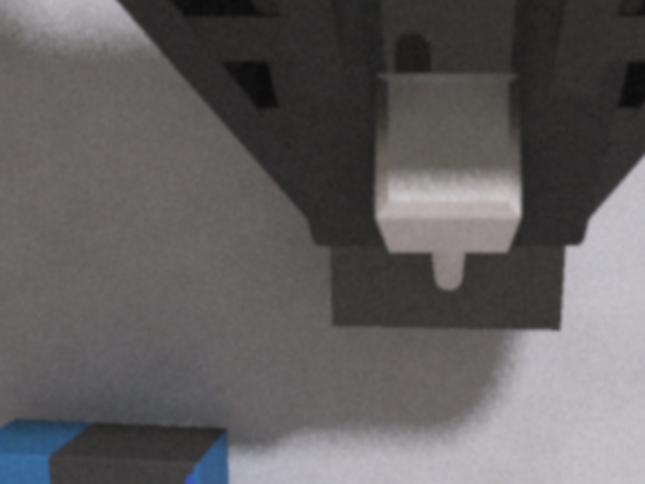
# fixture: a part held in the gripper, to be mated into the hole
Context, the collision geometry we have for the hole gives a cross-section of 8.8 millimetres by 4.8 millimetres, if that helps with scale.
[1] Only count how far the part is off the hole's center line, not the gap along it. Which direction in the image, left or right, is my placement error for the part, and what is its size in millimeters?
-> Right, 5 mm
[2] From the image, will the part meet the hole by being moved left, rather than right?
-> Yes
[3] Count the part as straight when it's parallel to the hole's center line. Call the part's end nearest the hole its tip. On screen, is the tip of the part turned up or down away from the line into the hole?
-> down
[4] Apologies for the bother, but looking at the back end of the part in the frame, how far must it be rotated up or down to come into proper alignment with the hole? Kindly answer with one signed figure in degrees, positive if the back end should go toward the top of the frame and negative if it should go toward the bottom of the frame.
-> -17°
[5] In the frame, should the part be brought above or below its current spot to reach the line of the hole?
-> Above
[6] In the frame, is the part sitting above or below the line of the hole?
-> Below
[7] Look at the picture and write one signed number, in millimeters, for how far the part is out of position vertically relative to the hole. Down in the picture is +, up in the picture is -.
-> +25 mm
